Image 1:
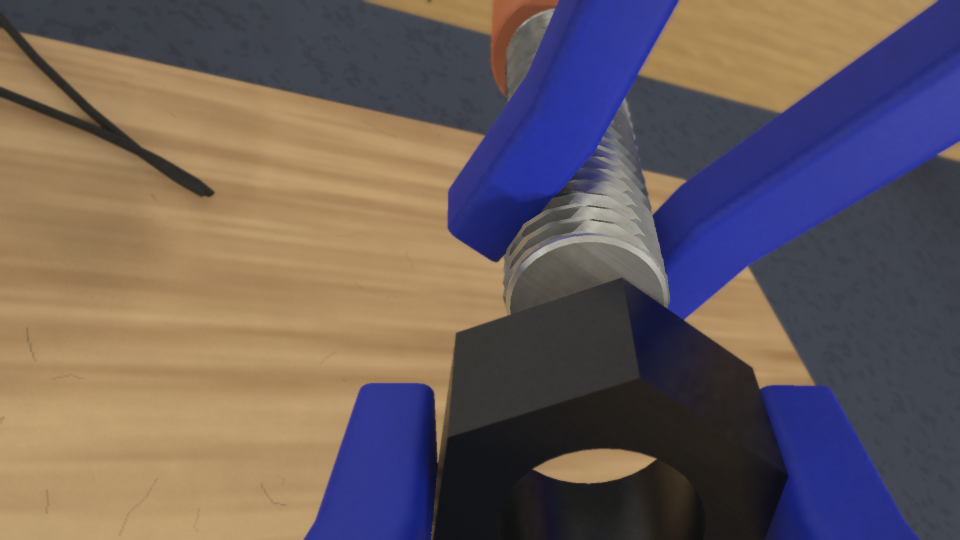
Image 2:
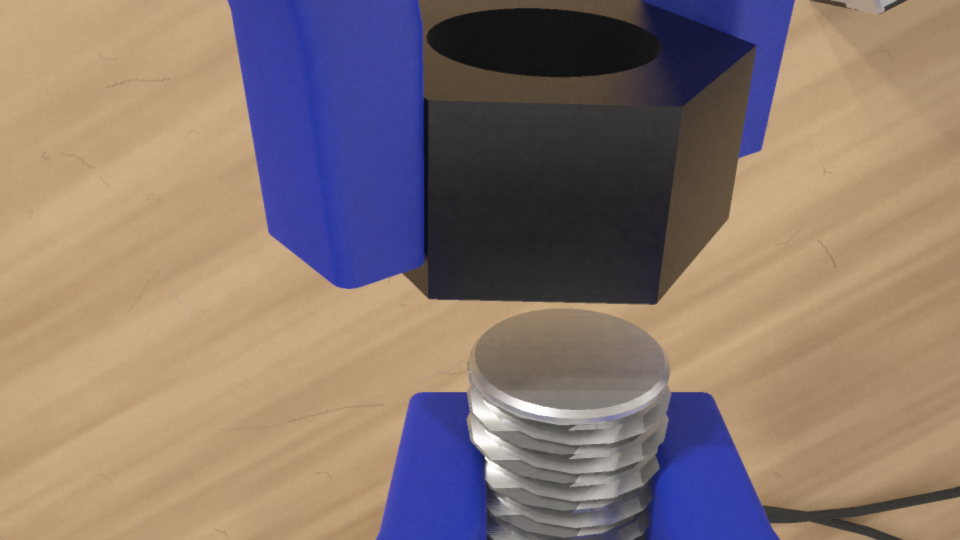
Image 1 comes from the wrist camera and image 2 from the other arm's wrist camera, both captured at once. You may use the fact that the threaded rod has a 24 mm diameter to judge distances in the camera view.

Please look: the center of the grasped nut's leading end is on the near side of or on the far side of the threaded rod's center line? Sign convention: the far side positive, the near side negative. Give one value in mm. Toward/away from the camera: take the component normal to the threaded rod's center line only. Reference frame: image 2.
5.5
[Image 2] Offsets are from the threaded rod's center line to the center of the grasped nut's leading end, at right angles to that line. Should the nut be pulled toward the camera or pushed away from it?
pulled
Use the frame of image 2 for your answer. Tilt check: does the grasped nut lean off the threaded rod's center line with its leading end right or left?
left
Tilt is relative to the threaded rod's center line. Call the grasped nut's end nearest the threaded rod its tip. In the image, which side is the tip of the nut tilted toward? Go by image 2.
Left
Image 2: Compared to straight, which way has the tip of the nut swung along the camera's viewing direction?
Away from the camera
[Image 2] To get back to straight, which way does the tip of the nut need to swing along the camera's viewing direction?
Toward the camera
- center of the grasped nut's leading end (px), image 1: (589, 415)
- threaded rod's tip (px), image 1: (586, 306)
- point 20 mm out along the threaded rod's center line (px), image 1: (596, 400)
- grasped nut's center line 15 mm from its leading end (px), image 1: (597, 495)
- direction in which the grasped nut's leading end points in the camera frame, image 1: [0.03, -0.52, 0.85]
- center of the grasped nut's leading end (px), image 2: (533, 216)
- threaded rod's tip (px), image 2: (569, 355)
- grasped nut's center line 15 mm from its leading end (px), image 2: (540, 89)
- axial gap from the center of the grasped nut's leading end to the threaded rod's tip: 14.8 mm
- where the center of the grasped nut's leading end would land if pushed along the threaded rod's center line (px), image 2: (529, 328)
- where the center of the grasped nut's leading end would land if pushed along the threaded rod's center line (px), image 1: (582, 347)
